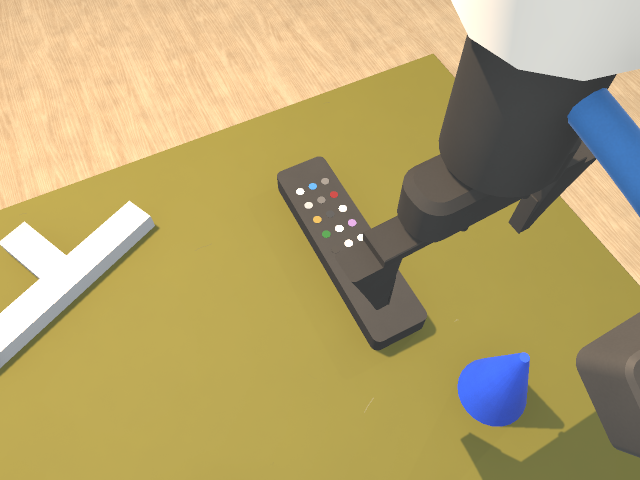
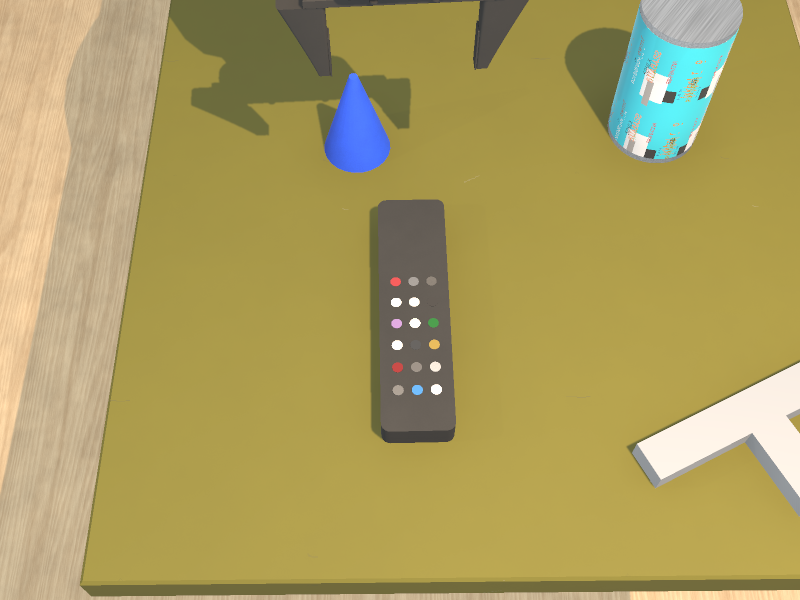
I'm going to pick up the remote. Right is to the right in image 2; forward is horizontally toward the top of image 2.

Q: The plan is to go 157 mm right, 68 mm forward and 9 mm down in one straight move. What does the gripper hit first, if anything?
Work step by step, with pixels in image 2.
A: Path of the gripper's tip: (403, 67) to (644, 0)
Height above the table: 138 mm to 129 mm
Nothing is in the way.
Answer: Nothing
